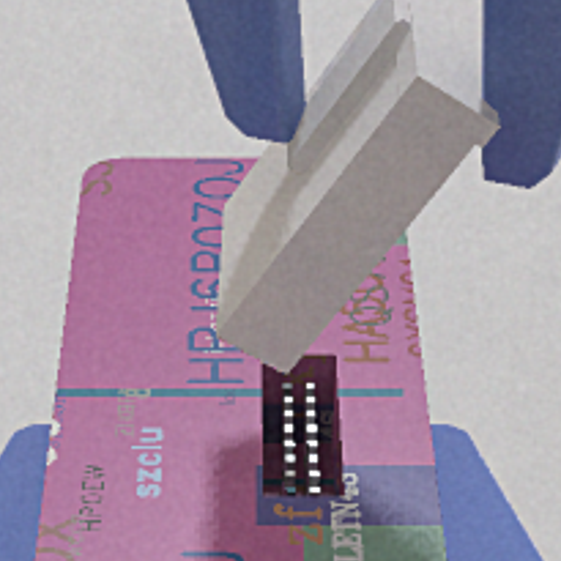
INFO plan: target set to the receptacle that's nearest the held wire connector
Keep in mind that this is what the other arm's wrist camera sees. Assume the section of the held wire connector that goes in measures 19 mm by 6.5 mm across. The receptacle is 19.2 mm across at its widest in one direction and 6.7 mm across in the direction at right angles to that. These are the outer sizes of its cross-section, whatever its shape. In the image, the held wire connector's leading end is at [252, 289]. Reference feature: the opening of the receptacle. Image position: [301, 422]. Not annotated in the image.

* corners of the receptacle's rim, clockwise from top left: [261, 354], [335, 354], [345, 497], [263, 497]
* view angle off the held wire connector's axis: 62 deg
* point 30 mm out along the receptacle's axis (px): [309, 113]
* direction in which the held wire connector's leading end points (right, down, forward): [-0.54, 0.64, 0.54]
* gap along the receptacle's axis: 14.6 mm
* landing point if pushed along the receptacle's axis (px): [251, 428]
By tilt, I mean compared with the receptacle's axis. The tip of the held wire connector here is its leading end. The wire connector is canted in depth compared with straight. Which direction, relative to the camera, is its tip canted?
Toward the camera
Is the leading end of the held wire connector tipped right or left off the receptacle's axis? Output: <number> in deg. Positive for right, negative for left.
-33
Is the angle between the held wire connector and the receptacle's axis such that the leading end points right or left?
left
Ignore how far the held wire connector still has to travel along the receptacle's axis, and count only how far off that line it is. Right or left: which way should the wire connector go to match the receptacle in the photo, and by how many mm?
Right, 4.2 mm
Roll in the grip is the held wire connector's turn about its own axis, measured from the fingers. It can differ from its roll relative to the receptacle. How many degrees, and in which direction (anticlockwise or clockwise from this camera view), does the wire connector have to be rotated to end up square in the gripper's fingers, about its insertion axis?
29°, clockwise
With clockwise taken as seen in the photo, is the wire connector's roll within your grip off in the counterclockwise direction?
Yes
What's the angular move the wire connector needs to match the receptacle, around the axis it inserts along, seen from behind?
2 degrees counterclockwise
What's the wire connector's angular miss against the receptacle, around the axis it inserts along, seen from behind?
2 degrees clockwise
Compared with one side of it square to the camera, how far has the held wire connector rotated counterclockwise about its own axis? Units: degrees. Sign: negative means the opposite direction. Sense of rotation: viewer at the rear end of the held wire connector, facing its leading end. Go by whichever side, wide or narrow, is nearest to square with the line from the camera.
19
